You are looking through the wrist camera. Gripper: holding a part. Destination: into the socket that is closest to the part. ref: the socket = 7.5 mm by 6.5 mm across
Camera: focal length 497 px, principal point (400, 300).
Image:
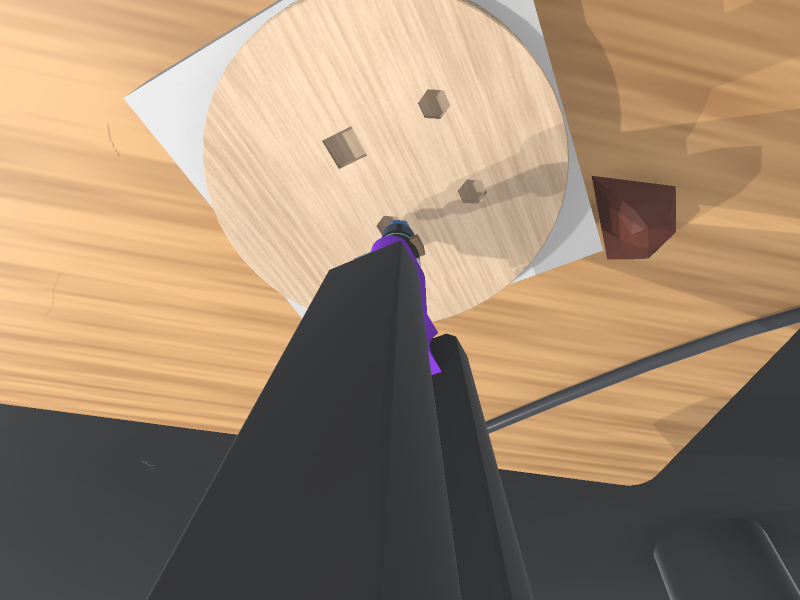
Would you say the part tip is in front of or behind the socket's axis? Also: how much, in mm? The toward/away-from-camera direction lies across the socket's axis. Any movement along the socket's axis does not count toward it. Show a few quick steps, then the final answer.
Tip at (399, 228), socket at (390, 226)
Gap along the axis ≈ 3.9 mm
Pushed straight in, it lands at (399, 221)
Its miss has a component of 6.1 px toward the viewer
Scale that way ≈ 3.16 px/mm
Offset = 6.1 / 3.16 = 1.9 mm
=> 1.9 mm in front

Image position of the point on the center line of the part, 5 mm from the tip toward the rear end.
(399, 238)

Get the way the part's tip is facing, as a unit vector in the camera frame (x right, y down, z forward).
[0.00, -0.63, 0.78]

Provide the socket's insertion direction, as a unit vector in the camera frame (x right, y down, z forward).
[0.01, -0.63, 0.78]

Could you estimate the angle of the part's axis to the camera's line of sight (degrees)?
31

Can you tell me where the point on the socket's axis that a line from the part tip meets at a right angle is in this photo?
(389, 234)
